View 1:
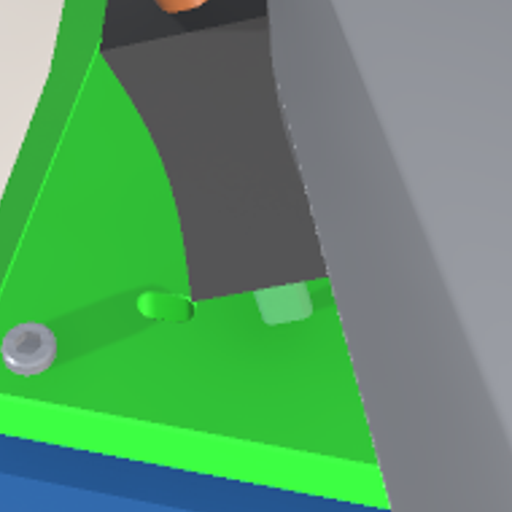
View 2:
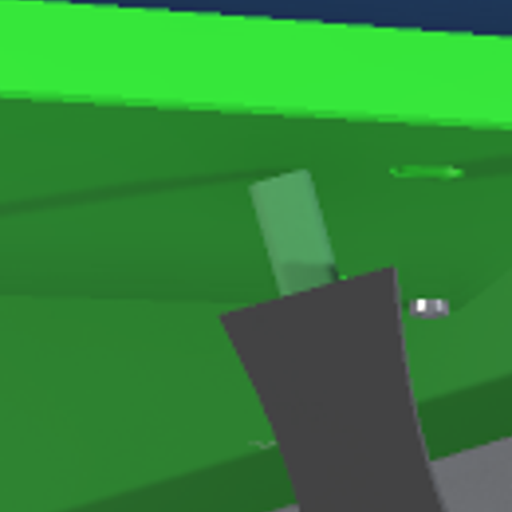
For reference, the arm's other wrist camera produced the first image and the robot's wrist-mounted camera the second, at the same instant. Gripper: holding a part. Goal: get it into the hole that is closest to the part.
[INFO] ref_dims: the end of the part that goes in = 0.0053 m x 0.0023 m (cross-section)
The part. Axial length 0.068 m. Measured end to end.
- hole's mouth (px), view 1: (166, 306)
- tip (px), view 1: (288, 314)
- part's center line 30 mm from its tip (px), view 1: (212, 82)
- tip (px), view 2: (278, 178)
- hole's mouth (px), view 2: (427, 172)
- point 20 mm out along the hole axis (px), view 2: (429, 411)
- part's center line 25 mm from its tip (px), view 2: (361, 467)
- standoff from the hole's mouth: 0.0008 m
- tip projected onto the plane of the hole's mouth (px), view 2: (278, 167)
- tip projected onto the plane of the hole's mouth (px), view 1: (287, 319)
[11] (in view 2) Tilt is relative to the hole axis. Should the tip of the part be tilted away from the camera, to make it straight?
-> Yes
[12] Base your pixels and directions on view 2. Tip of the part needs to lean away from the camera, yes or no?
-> Yes
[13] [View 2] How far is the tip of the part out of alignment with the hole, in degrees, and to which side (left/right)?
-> 15 degrees, left
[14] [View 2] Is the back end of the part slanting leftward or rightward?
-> It slants rightward.
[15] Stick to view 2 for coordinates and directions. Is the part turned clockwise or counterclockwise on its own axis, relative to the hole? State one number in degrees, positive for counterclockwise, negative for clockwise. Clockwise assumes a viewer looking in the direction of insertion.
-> 12
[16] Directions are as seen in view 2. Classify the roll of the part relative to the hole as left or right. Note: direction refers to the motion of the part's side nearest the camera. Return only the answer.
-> left
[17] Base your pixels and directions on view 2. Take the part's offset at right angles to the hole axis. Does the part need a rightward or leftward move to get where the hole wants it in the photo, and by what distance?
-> Rightward, 12.6 mm
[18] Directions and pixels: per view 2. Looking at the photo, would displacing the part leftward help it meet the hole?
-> No
